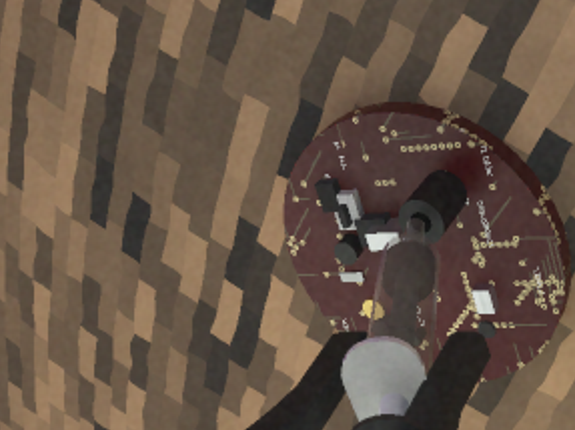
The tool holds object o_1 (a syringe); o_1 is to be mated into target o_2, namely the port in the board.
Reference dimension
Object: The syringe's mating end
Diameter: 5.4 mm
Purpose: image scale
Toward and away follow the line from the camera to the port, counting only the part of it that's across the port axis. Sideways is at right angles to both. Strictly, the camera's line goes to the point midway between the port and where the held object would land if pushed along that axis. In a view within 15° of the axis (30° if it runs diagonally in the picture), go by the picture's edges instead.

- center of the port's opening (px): (420, 222)
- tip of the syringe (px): (415, 225)
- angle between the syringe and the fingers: 22°
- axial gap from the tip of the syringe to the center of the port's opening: 3 mm
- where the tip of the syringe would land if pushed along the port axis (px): (421, 218)
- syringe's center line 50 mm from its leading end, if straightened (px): (320, 353)
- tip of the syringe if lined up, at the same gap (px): (415, 230)
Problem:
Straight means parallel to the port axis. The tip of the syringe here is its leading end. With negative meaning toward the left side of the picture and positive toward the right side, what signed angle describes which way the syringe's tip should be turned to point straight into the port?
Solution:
+13°
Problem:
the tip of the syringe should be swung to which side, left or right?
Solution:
right
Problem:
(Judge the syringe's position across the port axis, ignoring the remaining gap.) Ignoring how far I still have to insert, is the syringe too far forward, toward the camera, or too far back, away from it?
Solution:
It's too far forward.
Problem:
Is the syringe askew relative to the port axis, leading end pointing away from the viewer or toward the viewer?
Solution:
away
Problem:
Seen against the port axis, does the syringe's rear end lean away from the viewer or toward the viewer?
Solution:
toward
